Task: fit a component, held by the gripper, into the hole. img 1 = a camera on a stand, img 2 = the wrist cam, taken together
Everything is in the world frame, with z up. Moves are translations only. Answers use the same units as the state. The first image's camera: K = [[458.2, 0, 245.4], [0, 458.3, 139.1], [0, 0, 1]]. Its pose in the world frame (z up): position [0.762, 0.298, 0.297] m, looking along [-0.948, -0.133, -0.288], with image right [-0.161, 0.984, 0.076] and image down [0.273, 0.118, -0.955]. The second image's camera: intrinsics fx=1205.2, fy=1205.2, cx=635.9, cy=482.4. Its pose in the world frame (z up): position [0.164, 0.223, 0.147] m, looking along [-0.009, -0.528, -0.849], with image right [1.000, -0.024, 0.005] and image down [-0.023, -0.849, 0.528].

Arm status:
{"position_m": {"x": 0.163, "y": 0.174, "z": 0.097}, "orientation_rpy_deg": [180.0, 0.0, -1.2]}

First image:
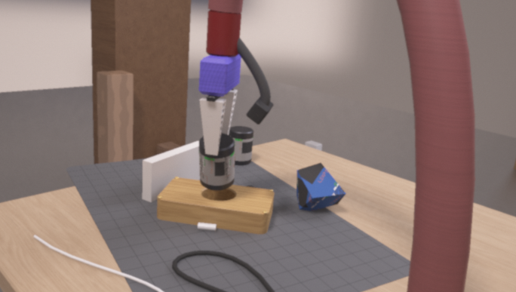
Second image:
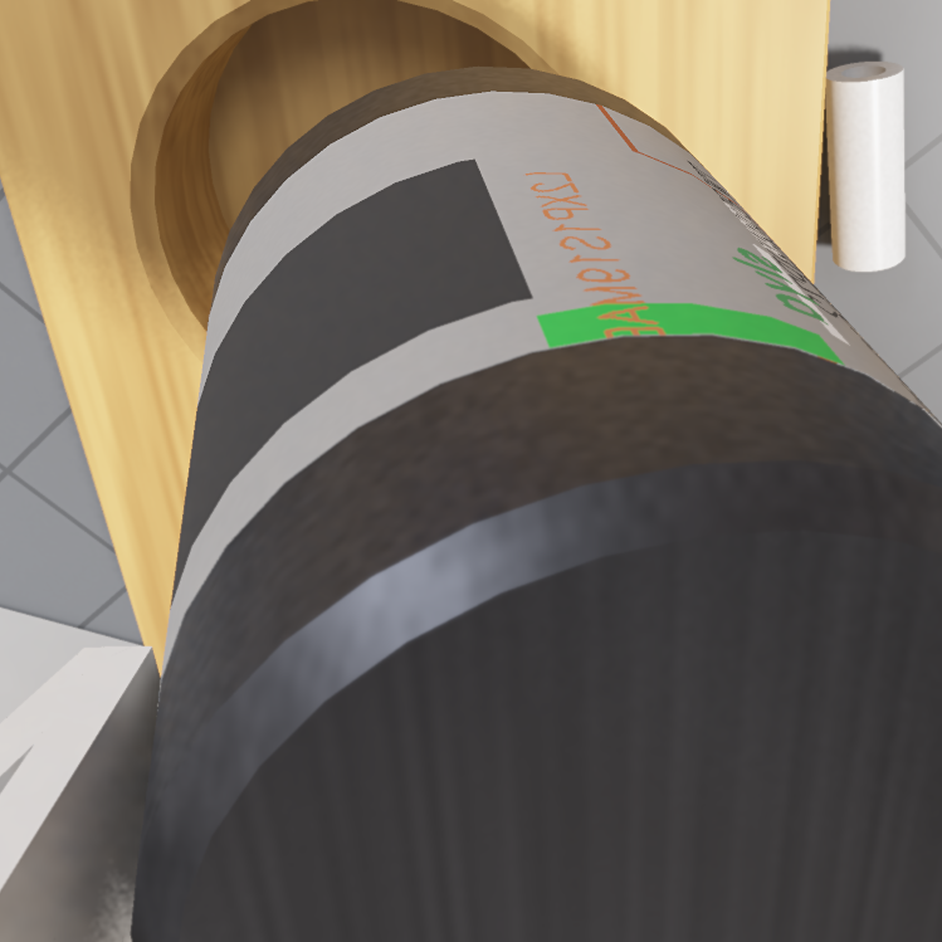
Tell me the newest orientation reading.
[180.0, 0.0, -1.2]
